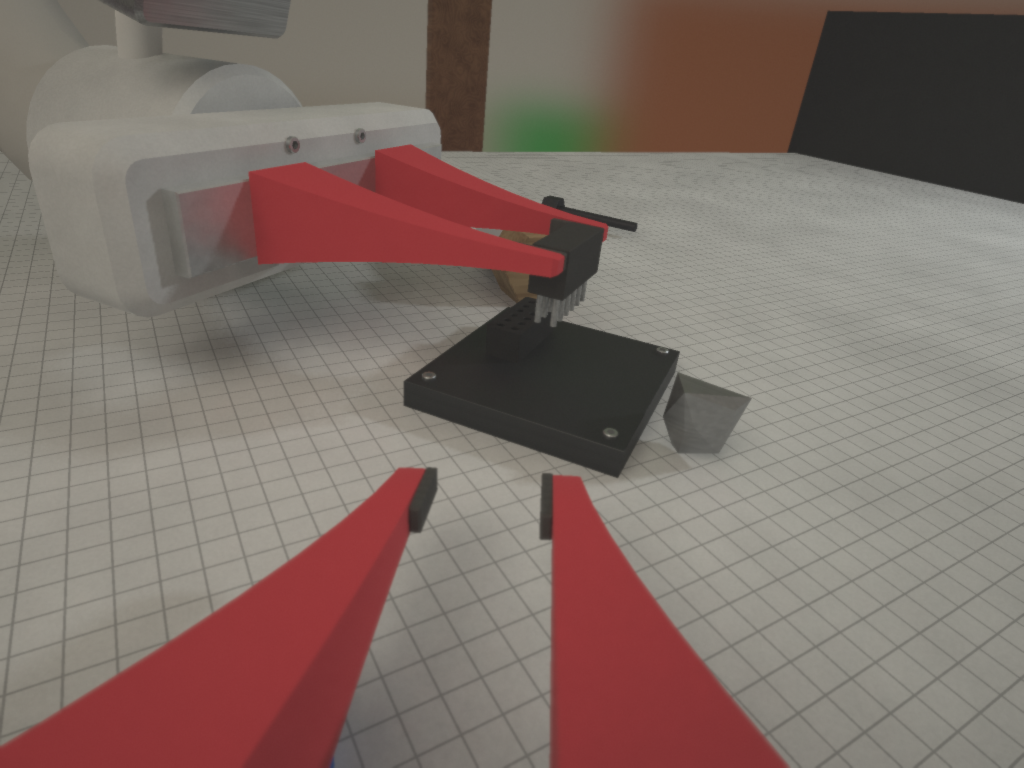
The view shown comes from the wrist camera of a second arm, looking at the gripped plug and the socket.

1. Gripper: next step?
Move the gripped plug 0.0119 m left and 0.0173 m to the far side. Then push it straight in.

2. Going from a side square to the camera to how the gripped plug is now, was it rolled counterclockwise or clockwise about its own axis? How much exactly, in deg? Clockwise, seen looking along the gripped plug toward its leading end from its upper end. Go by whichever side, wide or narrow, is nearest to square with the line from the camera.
18° clockwise

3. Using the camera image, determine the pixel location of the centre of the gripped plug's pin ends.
[560, 310]

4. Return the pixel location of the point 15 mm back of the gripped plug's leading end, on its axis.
[566, 264]

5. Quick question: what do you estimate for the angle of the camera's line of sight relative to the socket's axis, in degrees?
68

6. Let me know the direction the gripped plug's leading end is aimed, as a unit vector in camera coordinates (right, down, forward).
[-0.09, 0.87, 0.48]

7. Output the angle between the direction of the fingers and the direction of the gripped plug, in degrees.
90

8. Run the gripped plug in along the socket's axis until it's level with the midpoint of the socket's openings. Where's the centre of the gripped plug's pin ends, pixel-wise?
[556, 338]

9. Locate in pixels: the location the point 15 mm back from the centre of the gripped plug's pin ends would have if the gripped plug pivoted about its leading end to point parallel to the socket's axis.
[566, 264]
